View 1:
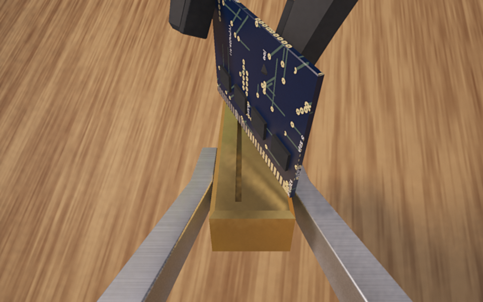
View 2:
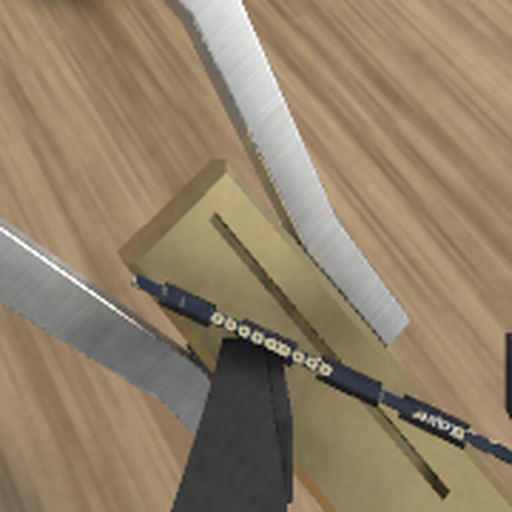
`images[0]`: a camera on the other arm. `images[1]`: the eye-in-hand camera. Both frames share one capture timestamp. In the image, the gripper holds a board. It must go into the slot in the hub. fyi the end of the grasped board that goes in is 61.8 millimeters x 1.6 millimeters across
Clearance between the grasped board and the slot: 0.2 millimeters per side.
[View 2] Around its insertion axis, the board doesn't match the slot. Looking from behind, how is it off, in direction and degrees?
Counter-clockwise by 25°
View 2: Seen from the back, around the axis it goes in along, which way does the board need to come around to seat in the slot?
Clockwise
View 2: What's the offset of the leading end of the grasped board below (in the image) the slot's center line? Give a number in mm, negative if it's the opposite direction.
0.1
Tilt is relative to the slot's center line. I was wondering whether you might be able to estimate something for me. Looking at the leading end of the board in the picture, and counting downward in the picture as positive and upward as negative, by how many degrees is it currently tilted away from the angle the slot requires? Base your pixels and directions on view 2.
+9°
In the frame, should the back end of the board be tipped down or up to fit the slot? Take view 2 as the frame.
down
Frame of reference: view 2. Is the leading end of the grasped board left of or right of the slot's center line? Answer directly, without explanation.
Left
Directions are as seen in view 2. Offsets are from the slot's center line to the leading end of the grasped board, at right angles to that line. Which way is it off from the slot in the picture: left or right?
Left
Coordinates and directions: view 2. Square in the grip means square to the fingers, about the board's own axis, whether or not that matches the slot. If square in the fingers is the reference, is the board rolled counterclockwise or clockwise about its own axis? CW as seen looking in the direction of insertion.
Clockwise
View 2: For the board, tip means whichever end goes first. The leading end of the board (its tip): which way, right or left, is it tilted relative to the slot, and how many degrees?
Right, 8°
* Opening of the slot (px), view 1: (239, 145)
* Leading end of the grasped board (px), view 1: (249, 134)
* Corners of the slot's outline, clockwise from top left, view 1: (237, 110), (241, 110), (241, 200), (235, 200)
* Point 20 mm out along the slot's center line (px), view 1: (238, 100)
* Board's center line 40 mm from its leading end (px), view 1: (252, 29)
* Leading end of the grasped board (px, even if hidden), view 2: (308, 362)
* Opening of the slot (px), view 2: (325, 351)
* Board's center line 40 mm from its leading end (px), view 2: (342, 377)
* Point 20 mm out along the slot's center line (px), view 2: (360, 377)
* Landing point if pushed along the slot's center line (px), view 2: (297, 352)
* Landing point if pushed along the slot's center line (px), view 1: (249, 151)
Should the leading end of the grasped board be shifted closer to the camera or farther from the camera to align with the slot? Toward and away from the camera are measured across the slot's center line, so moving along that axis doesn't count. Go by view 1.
Farther
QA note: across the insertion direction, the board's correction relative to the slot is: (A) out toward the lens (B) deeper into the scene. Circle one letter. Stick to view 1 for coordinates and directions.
B
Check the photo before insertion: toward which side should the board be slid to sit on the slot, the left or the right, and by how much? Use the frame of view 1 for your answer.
The left, 4.0 mm
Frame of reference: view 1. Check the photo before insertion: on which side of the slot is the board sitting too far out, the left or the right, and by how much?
The right, 4.0 mm
